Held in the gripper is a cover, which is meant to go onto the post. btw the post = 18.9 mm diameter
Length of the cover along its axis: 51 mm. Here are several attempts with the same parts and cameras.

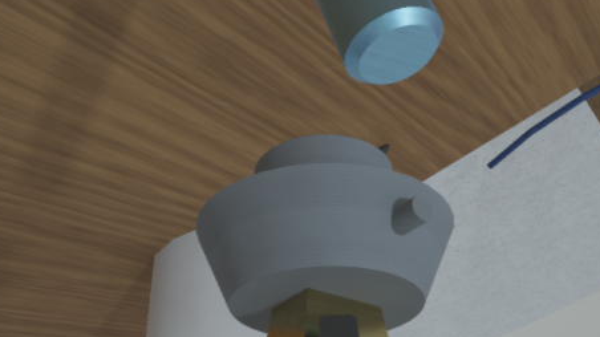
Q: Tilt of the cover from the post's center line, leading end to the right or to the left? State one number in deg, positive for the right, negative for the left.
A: 16
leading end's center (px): [323, 174]
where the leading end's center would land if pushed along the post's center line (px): [299, 111]

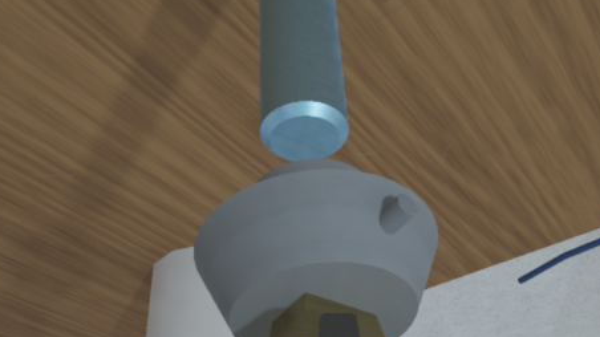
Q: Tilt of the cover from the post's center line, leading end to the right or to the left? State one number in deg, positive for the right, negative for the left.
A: -2
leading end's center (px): [311, 203]
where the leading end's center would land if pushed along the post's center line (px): [306, 124]

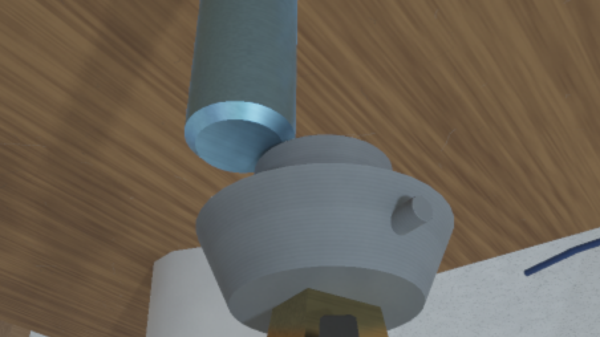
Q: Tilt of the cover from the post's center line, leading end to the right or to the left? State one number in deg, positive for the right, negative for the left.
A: -1
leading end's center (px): [323, 174]
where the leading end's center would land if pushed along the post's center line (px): [323, 171]
